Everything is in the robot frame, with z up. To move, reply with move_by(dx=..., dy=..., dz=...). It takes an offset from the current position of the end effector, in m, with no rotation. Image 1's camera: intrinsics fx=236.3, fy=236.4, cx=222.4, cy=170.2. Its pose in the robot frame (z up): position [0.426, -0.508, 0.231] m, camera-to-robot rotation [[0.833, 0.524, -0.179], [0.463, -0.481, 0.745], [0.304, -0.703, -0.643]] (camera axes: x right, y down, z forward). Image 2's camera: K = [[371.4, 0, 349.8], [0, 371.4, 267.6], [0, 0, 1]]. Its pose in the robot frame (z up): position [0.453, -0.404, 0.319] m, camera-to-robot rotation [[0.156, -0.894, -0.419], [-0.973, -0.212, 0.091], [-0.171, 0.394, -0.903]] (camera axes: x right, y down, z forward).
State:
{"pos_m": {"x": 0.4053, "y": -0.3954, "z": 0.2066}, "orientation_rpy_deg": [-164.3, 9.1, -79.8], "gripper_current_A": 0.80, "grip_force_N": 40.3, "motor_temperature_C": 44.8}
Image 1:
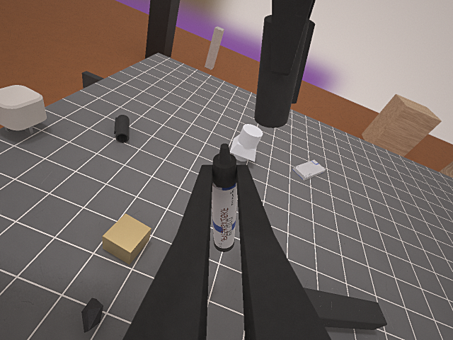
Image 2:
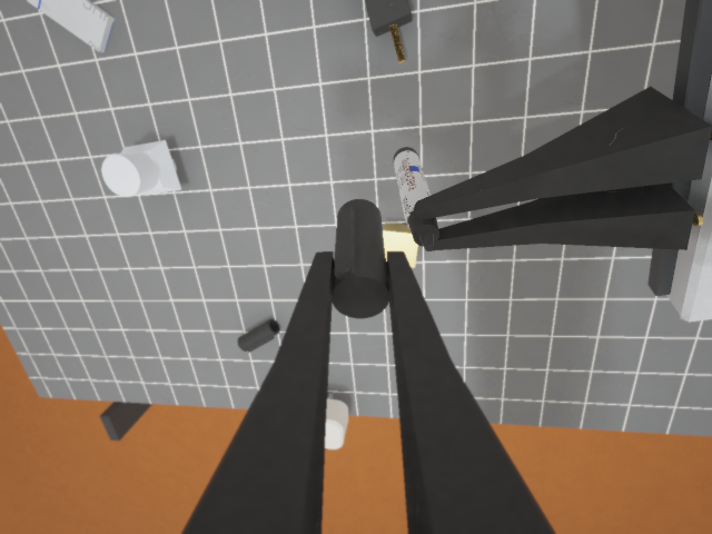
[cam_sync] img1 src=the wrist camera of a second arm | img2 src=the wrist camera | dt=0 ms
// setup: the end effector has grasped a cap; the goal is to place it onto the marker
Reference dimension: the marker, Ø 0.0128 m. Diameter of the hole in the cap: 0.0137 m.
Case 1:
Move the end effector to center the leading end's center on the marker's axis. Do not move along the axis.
move_by(dx=-0.0093, dy=-0.0305, dz=-0.0086)
